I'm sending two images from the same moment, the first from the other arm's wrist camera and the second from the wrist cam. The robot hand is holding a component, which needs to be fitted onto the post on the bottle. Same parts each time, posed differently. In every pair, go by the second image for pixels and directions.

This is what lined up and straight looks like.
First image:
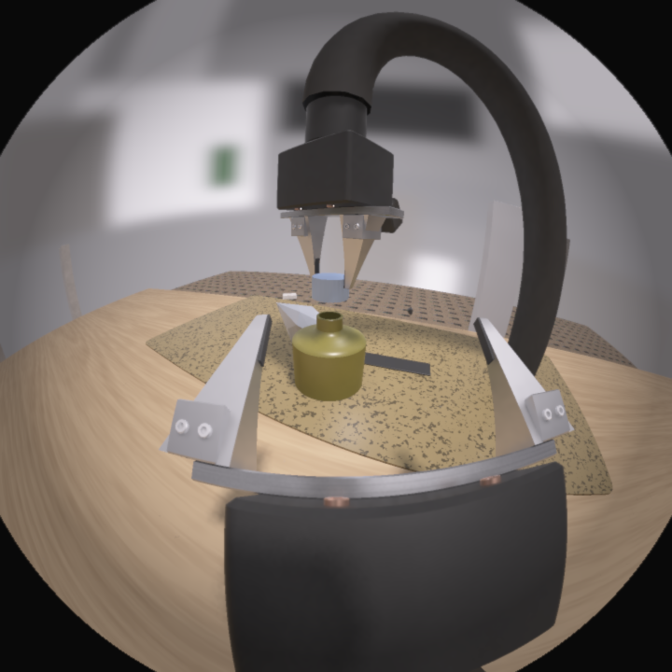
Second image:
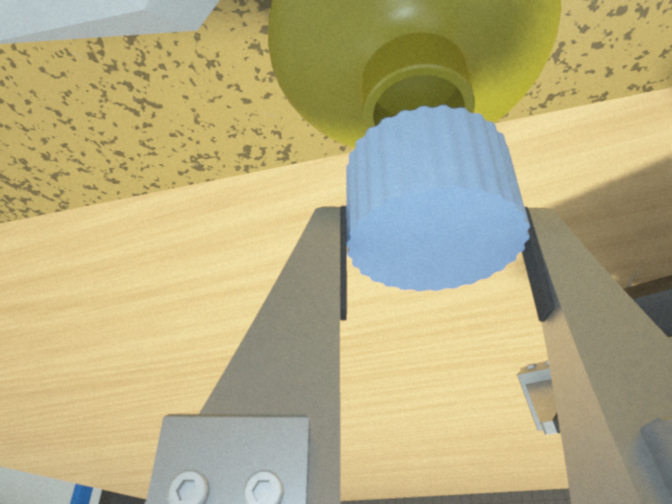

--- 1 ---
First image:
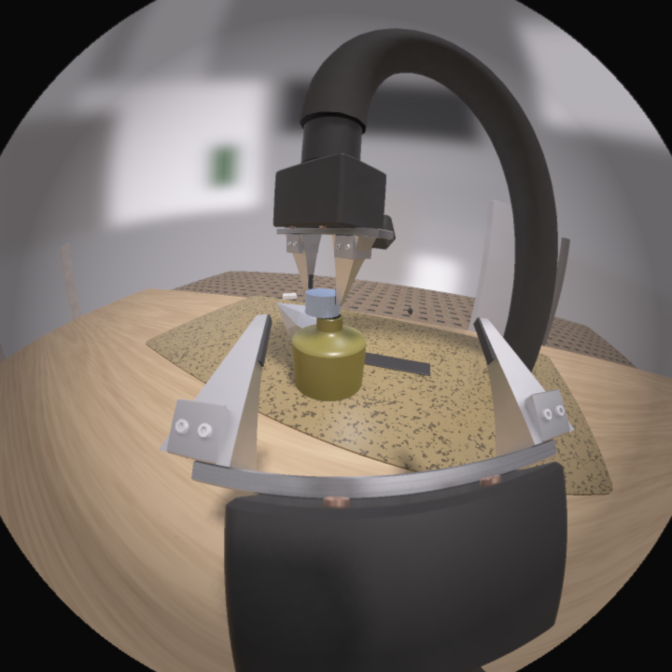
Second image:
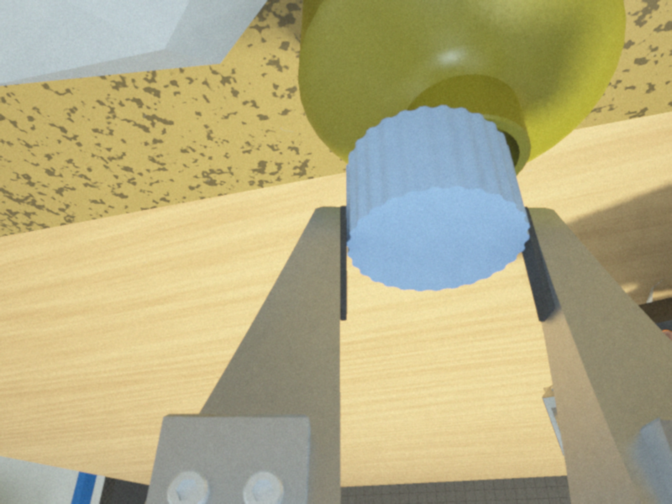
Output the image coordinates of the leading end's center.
(425, 170)

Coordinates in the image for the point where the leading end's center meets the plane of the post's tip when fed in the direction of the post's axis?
(425, 166)

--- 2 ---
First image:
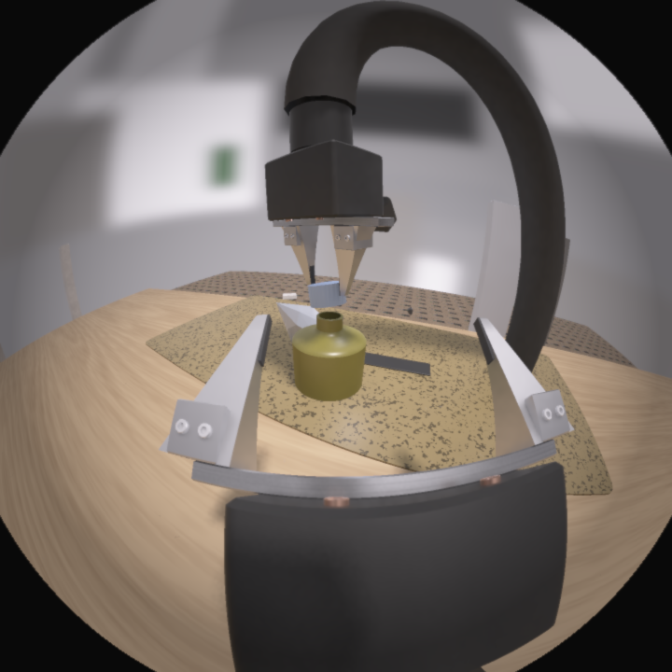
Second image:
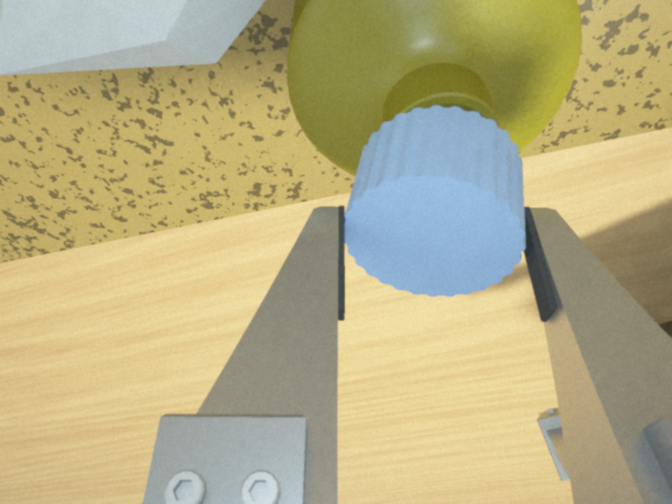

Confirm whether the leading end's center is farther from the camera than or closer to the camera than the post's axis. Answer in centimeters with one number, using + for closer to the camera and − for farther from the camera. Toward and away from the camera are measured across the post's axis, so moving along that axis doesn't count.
0.07

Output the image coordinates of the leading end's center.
(438, 174)

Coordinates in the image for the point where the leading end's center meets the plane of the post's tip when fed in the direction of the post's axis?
(432, 143)

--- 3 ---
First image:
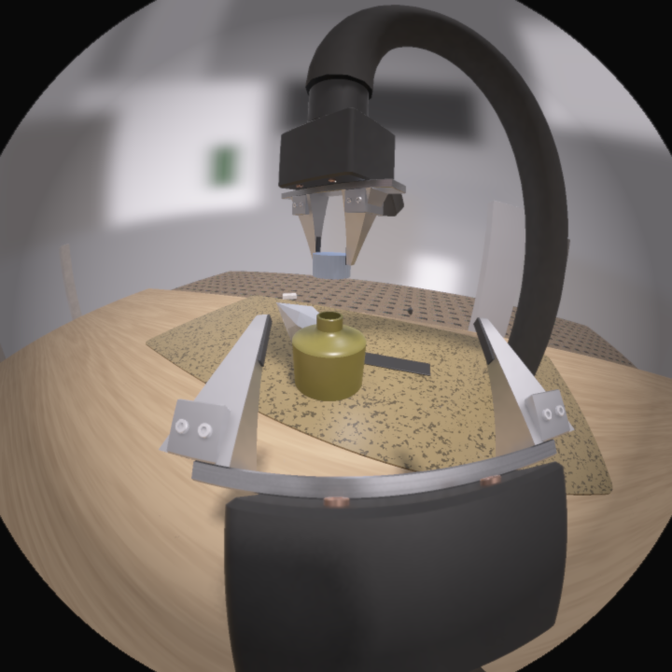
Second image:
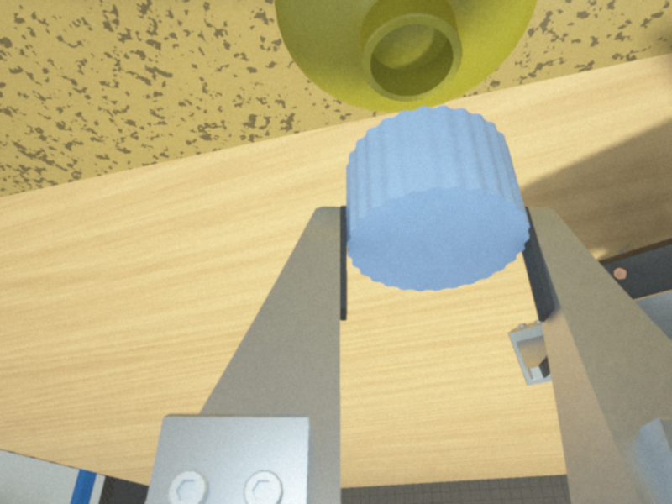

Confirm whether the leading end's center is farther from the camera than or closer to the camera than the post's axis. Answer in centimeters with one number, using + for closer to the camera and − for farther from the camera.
0.06

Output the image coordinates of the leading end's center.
(425, 170)

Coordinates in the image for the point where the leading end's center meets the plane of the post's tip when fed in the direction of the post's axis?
(411, 60)

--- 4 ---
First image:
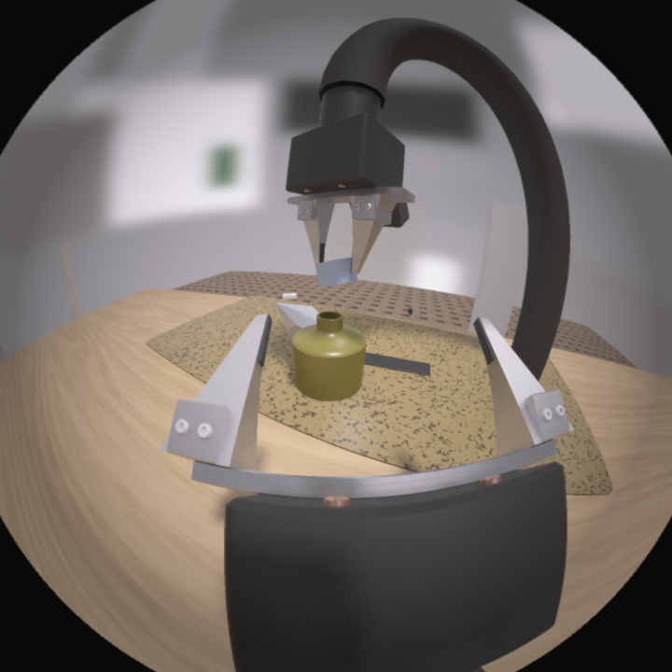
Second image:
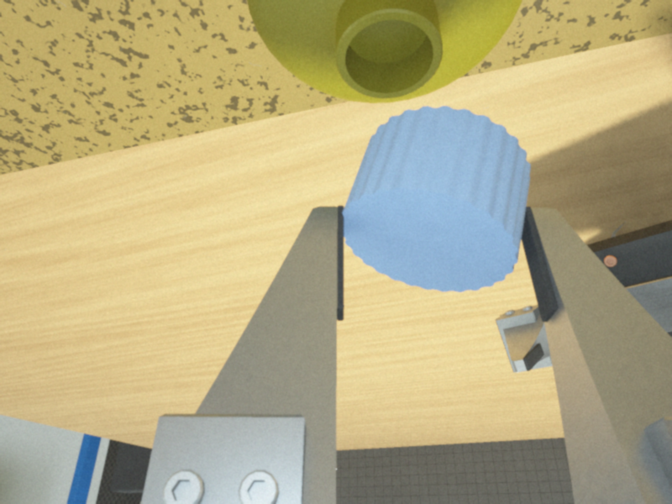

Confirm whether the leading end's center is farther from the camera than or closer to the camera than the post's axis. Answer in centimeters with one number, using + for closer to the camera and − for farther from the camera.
-0.31

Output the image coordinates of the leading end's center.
(444, 169)

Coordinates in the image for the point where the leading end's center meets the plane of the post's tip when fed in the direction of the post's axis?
(430, 63)
